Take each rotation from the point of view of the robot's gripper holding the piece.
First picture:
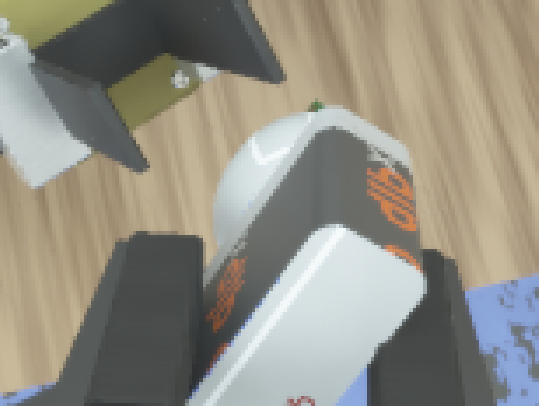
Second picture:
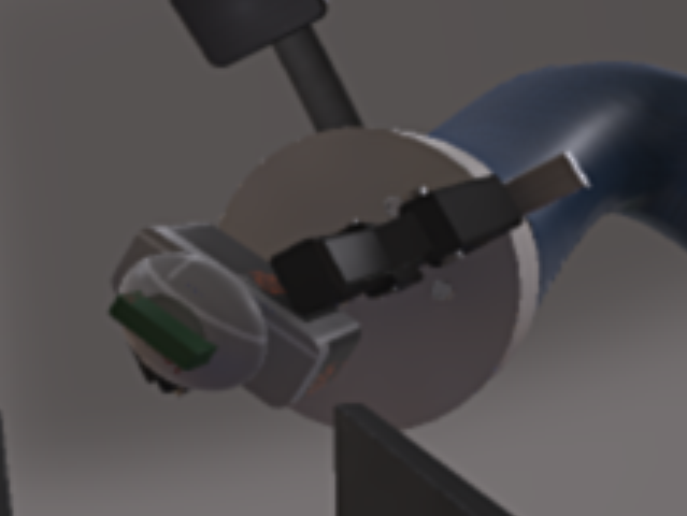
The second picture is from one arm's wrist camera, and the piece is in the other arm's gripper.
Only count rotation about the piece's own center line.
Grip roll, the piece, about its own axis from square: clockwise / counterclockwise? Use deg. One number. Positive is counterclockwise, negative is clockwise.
-29
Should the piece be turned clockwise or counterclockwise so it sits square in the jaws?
Counterclockwise
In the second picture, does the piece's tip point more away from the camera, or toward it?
Toward
